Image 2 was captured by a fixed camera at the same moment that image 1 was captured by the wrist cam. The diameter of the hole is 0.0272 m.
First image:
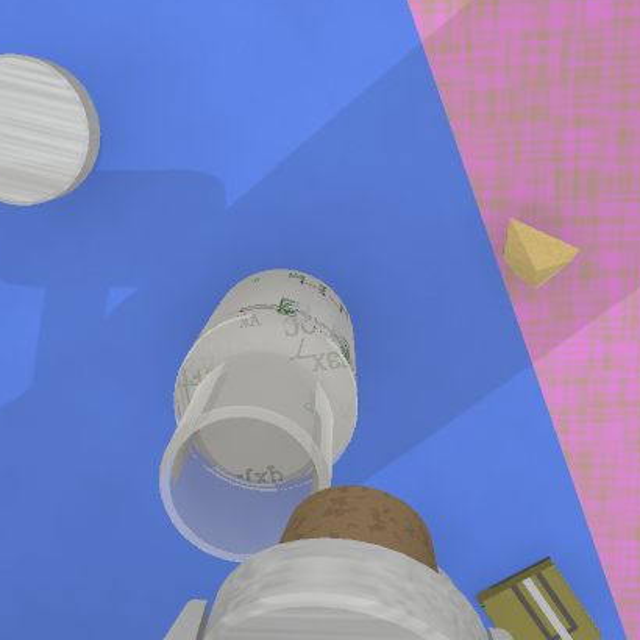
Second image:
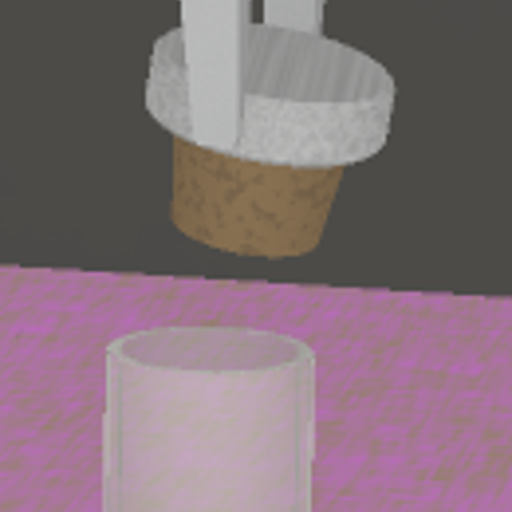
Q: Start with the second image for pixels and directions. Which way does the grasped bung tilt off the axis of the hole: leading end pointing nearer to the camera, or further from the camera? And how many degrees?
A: Further, 9 deg
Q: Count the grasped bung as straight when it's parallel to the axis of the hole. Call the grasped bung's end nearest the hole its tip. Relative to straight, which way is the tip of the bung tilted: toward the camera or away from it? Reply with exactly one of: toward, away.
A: away
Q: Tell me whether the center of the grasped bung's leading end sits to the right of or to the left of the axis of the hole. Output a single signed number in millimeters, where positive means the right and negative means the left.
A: 5
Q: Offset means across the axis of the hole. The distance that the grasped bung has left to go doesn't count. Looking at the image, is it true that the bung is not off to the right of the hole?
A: No
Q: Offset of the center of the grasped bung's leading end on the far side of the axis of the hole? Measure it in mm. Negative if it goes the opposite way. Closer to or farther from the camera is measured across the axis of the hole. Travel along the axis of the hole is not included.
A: 19
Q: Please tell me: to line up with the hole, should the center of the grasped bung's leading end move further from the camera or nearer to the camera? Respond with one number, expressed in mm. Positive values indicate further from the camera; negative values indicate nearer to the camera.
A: -19
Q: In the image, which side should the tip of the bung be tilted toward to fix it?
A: Right
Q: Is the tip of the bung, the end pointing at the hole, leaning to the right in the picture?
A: No
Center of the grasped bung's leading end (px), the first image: (358, 543)
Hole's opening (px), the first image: (243, 487)
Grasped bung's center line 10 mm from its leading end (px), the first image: (352, 596)
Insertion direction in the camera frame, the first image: [0.07, -0.21, 0.97]
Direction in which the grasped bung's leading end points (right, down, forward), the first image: [0.18, -0.38, 0.91]
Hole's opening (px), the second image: (210, 349)
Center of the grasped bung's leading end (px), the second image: (245, 228)
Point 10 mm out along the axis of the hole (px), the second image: (211, 284)
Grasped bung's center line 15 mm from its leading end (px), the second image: (261, 137)
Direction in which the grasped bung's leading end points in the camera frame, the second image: [-0.14, 0.93, 0.33]
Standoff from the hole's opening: 15 mm
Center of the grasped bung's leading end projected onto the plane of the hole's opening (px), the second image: (243, 321)
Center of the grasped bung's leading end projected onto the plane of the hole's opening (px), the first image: (356, 493)
